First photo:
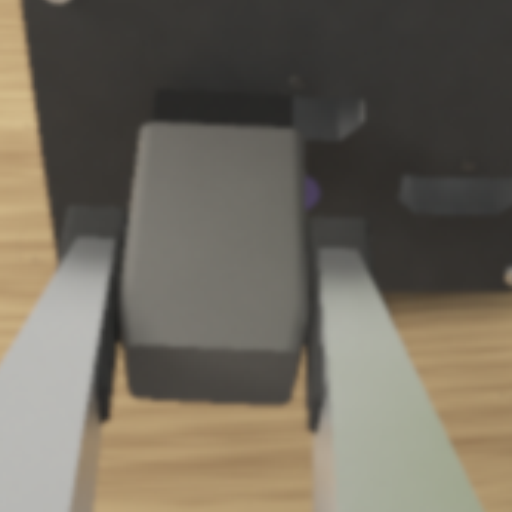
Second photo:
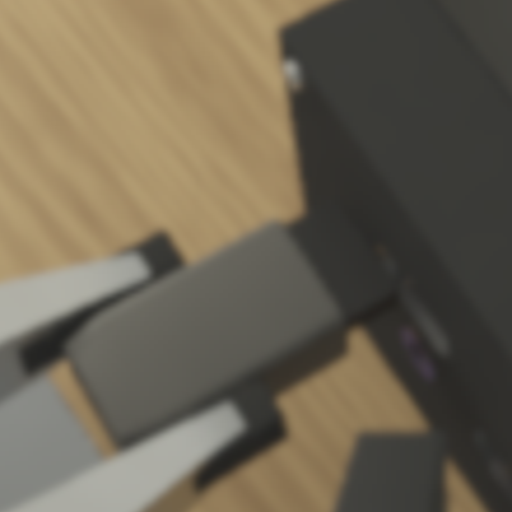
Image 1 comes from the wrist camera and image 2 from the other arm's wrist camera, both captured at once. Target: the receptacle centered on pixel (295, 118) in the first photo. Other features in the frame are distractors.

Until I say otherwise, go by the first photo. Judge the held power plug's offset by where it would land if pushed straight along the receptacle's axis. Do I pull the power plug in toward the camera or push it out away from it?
Push it out away from the camera, 2.6 mm.
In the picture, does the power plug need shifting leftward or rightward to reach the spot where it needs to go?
It needs shifting rightward.
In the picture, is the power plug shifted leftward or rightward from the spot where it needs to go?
It's shifted leftward.
